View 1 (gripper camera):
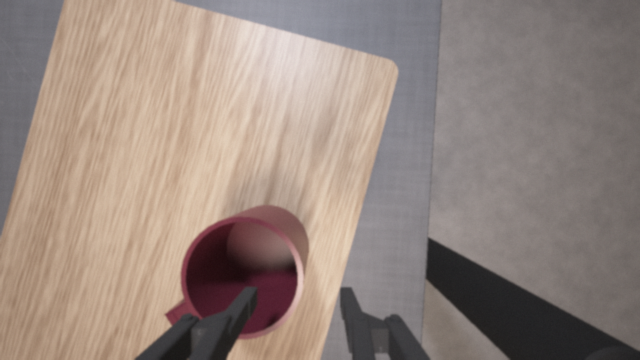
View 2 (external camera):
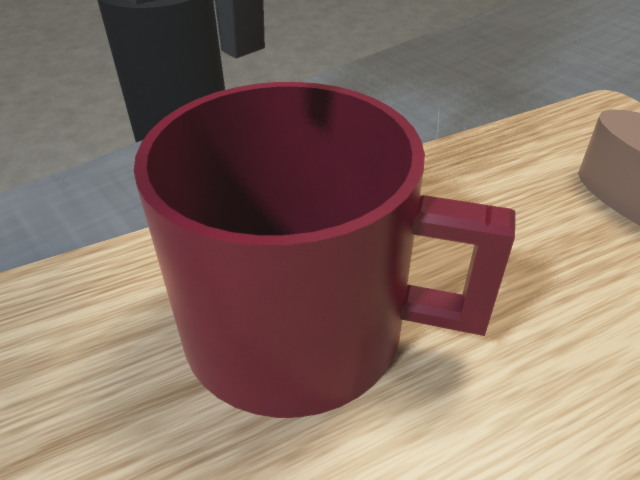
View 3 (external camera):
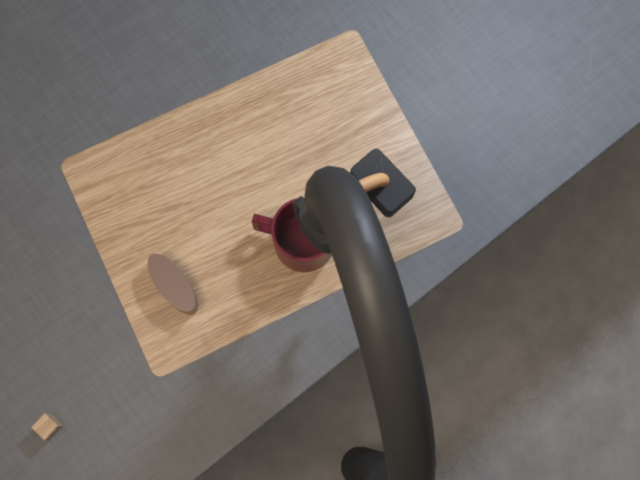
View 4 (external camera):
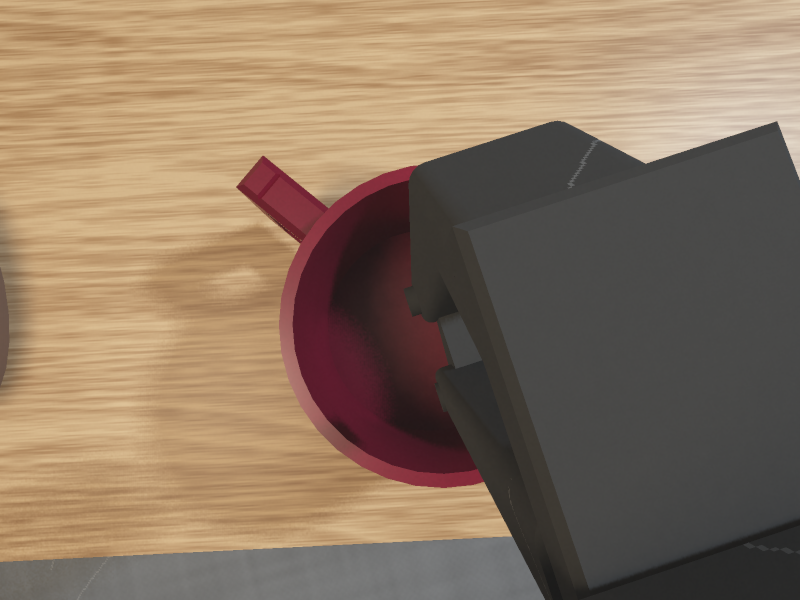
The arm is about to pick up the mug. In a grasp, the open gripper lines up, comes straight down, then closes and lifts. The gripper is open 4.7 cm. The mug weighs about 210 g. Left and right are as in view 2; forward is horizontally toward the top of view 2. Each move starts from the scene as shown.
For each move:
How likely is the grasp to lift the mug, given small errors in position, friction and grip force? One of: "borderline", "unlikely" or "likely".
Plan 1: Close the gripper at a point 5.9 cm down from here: likely
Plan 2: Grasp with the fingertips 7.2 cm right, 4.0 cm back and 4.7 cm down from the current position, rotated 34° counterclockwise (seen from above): borderline
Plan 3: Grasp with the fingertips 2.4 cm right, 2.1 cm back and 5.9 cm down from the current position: unlikely
